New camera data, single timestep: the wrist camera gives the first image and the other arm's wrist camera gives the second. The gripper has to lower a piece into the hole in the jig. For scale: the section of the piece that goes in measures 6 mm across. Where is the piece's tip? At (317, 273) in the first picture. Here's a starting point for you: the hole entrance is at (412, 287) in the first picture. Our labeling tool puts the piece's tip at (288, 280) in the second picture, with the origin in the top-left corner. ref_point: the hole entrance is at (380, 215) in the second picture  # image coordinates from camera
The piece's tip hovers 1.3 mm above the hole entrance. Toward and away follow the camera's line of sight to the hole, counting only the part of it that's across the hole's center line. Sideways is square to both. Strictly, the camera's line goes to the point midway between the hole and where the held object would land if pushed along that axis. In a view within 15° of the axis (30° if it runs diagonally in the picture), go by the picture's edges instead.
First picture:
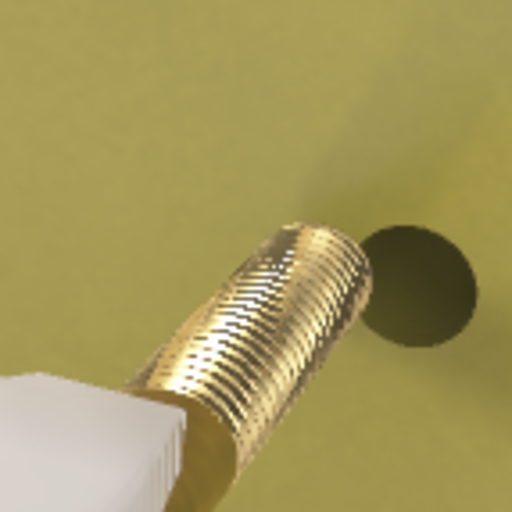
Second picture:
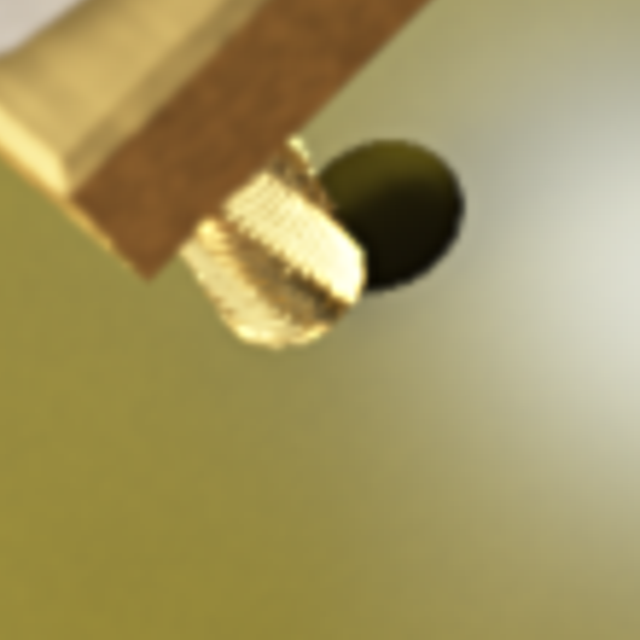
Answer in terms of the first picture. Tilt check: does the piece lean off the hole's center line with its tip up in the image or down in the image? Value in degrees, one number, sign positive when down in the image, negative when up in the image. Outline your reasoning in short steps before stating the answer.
Tip at (317, 273)
10 mm back along its center line: (252, 349)
If it were straight, that would be at (244, 335)
The difference has a component of 14.4 px down in the image
At about 20.28 px/mm, that's 14.4 / 20.28 = 0.7 mm
Its tail end leans asin(0.7 / 10) = 4° that way, so its tip points up in the image
Final answer: -4

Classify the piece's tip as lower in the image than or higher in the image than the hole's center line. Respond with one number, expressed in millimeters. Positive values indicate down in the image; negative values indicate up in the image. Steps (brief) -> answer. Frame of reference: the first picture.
Tip at (317, 273), hole at (412, 287)
Gap along the axis ≈ 1.3 mm
Pushed straight in, it lands at (326, 265)
Its miss has a component of 23.0 px up in the image
Scale that way ≈ 18.06 px/mm
Offset = 23.0 / 18.06 = 1.3 mm
Final answer: -1.3

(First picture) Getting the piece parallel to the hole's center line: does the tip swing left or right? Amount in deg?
Right, 1°
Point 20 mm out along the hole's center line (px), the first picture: (275, 429)
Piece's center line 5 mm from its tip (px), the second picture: (257, 228)
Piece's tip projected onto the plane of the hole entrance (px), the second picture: (298, 294)
